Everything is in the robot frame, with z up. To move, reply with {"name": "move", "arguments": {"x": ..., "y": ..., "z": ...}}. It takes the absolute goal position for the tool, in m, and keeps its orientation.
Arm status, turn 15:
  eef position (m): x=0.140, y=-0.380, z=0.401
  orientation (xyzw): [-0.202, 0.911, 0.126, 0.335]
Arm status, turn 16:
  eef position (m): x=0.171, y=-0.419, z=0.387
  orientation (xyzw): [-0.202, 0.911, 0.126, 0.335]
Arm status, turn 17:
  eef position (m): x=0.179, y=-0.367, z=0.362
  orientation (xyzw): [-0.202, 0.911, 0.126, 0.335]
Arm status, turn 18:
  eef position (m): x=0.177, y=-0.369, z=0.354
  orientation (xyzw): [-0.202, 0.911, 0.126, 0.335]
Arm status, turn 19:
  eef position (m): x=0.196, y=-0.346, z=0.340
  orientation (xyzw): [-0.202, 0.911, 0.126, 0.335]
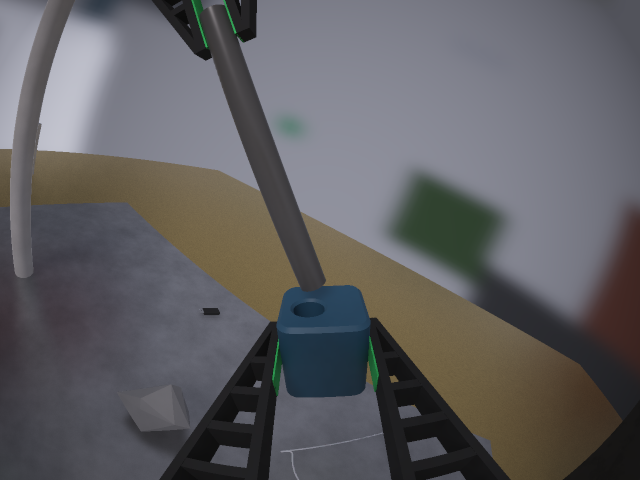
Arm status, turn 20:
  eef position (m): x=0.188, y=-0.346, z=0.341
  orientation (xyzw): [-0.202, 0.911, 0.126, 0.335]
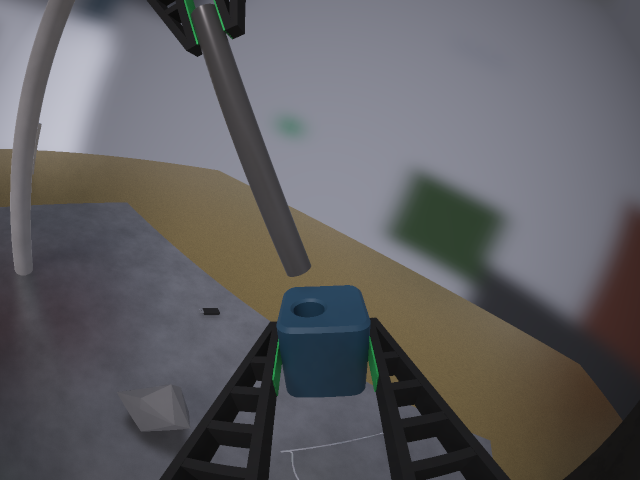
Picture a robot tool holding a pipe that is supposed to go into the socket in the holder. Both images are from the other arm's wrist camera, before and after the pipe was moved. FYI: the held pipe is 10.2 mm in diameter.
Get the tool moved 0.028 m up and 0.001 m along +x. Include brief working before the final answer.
Now at x=0.188, y=-0.346, z=0.341
Move by x=0.001, y=0.000, z=0.028
x: 0.188 + 0.001 = 0.189
y: -0.346 + 0.000 = -0.346
z: 0.341 + 0.028 = 0.369
Answer: {"name": "move", "arguments": {"x": 0.189, "y": -0.346, "z": 0.369}}
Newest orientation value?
[-0.202, 0.911, 0.126, 0.335]
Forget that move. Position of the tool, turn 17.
x=0.179, y=-0.367, z=0.362
